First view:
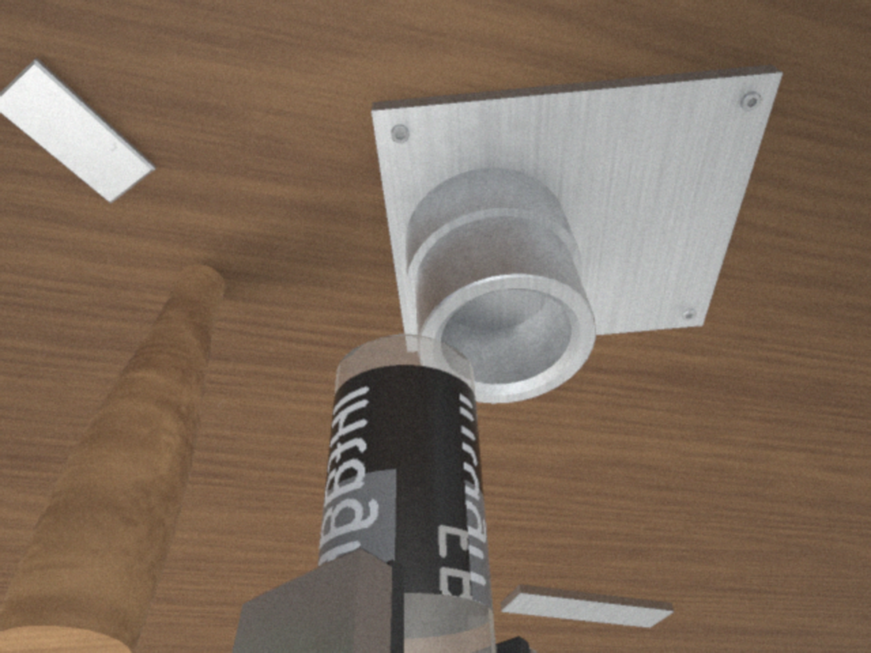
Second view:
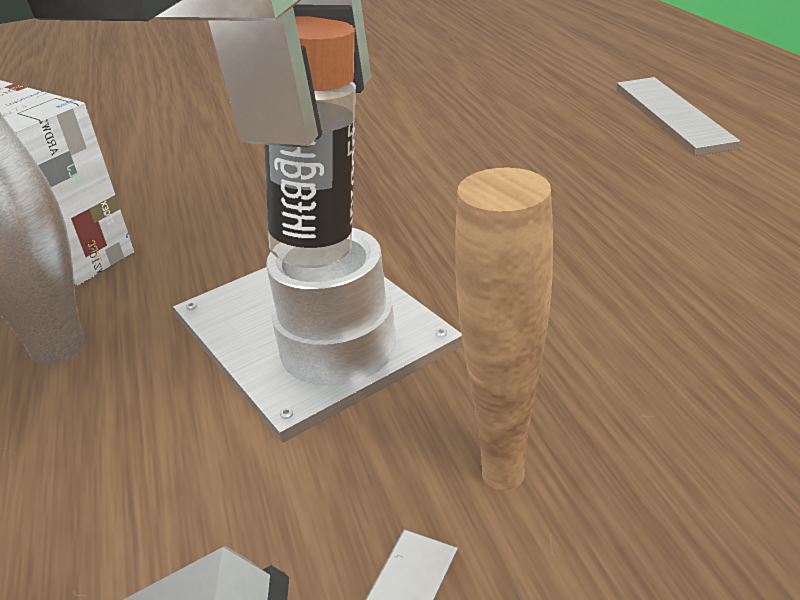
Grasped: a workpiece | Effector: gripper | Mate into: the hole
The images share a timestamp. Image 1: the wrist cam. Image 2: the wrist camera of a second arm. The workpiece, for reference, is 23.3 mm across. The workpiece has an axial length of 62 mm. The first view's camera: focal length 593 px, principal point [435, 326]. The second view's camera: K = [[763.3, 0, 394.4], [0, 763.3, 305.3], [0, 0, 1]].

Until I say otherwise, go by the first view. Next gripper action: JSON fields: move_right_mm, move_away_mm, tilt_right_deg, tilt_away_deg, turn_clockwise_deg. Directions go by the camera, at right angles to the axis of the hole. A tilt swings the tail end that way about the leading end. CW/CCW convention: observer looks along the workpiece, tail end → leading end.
{"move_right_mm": 19.6, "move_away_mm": 14.5, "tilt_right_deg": 2, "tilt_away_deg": -8, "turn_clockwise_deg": 0}
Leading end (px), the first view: [405, 368]
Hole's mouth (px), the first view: [507, 346]
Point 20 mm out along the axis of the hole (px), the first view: [522, 422]
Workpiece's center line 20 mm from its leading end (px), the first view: [404, 477]
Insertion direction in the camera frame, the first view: [-0.05, -0.68, 0.73]
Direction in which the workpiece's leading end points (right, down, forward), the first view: [-0.03, -0.77, 0.63]
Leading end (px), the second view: [310, 250]
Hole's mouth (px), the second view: [323, 254]
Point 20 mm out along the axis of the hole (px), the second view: [314, 200]
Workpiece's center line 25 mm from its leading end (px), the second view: [309, 169]
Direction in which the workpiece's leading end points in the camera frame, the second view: [-0.05, 0.83, 0.55]
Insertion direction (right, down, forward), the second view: [0.08, 0.80, 0.59]
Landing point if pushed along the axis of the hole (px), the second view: [318, 298]
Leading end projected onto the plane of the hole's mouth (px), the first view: [404, 305]

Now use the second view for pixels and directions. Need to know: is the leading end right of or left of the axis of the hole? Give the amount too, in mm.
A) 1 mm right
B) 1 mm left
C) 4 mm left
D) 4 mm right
C

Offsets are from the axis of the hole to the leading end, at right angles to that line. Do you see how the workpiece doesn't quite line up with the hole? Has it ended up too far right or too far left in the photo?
It's ended up too far left.
